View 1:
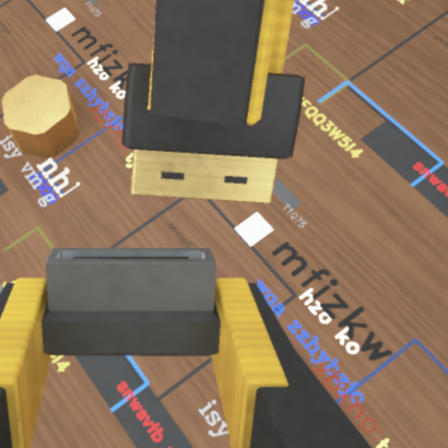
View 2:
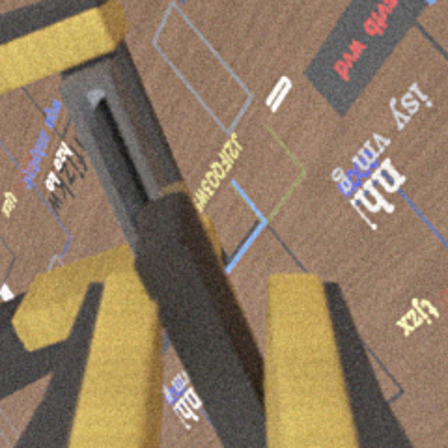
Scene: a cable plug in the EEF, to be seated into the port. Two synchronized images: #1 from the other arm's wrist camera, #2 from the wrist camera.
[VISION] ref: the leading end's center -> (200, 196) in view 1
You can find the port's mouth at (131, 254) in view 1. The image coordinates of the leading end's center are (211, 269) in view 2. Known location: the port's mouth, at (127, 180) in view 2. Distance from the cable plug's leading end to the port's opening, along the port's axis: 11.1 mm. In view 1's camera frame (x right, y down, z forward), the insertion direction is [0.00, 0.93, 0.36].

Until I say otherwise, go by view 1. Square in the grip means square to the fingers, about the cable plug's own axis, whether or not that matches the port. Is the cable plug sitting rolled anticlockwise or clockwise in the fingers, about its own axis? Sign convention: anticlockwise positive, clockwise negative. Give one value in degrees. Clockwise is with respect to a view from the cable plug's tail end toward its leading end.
22
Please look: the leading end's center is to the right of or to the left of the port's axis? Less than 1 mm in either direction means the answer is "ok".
Right
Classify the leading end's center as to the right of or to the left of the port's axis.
Right
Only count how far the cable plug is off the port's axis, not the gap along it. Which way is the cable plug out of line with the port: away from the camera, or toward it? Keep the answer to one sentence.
It is out of line away from the camera.
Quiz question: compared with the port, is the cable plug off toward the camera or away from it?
Away from it
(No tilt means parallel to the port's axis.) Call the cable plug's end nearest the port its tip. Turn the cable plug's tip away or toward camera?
toward
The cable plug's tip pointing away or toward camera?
away
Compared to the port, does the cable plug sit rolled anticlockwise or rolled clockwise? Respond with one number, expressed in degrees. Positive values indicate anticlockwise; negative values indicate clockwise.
1
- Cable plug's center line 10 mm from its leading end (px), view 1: (205, 154)
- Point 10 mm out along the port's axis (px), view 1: (131, 212)
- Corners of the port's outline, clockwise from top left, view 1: (59, 250), (203, 250), (205, 258), (56, 258)
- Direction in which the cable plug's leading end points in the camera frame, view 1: [-0.07, 0.92, 0.39]
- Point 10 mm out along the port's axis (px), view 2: (122, 199)
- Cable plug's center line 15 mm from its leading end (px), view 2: (210, 314)
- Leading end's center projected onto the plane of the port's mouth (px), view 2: (210, 244)
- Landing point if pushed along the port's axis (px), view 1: (198, 241)
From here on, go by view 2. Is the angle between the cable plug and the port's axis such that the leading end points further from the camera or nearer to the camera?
Nearer
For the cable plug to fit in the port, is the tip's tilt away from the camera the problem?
No
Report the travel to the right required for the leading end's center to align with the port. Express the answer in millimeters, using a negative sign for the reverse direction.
-15.7
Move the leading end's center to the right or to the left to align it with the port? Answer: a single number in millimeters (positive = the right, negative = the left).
-15.7
